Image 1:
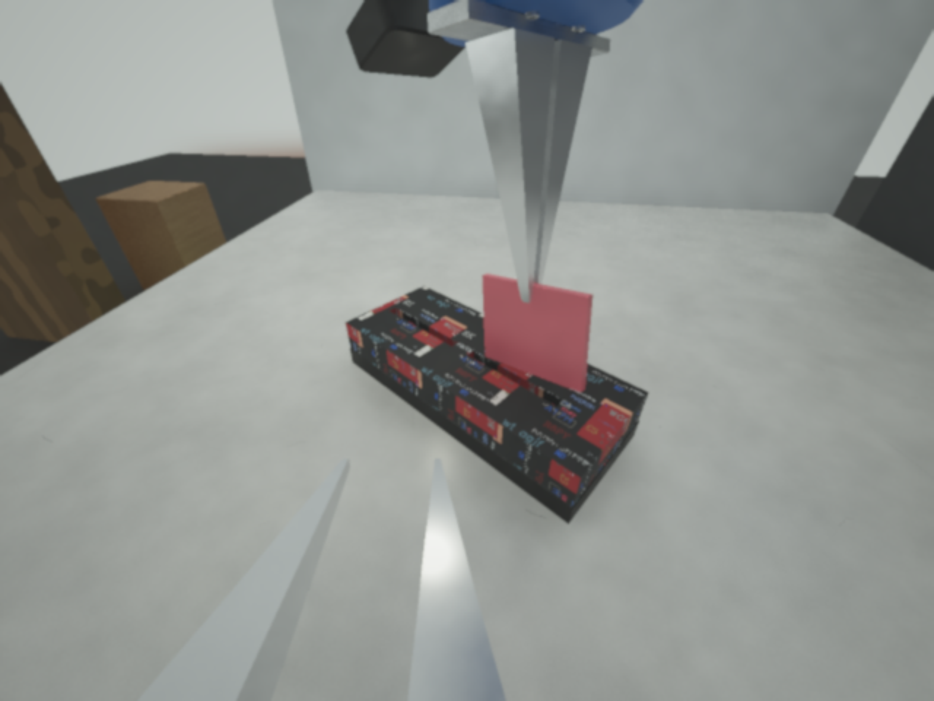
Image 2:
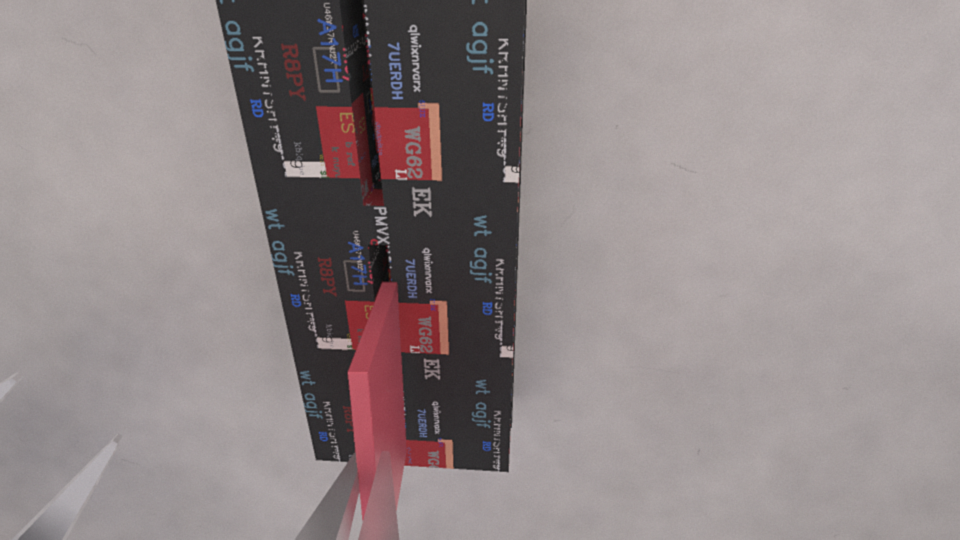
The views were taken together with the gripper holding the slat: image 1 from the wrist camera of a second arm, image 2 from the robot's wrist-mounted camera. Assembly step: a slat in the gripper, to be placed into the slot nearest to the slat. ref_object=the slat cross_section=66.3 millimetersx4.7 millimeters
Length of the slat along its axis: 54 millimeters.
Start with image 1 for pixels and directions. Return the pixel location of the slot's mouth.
[511, 376]

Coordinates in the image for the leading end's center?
[531, 371]

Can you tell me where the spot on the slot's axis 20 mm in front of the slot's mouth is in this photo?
[514, 350]

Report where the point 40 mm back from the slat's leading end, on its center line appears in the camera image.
[531, 307]

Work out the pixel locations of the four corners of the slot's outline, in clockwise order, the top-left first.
[467, 355], [473, 350], [563, 400], [557, 406]

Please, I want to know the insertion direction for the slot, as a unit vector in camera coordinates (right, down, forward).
[0.00, 0.82, 0.58]

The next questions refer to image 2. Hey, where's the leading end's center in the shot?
[395, 372]

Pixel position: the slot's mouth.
[387, 332]

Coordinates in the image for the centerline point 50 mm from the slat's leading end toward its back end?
[370, 475]

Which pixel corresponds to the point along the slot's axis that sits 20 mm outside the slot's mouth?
[373, 371]

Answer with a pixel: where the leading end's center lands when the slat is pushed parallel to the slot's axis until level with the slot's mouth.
[399, 357]

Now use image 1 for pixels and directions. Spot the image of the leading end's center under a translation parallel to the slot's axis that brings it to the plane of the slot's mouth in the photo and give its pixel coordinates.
[529, 381]

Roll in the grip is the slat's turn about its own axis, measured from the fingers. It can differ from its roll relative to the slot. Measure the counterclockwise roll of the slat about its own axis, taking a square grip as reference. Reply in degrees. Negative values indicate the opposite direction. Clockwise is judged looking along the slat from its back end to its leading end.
0

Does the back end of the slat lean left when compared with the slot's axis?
yes

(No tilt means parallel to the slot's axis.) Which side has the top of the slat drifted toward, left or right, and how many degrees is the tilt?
Left, 5°

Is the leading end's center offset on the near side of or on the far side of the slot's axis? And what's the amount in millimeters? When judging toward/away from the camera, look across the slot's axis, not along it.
near side, 3 mm

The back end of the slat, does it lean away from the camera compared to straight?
Yes

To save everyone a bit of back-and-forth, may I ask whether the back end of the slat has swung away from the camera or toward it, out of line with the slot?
Away

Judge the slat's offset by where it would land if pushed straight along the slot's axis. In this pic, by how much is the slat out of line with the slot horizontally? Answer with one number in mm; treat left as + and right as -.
-11 mm

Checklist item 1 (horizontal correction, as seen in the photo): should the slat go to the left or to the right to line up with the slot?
Left
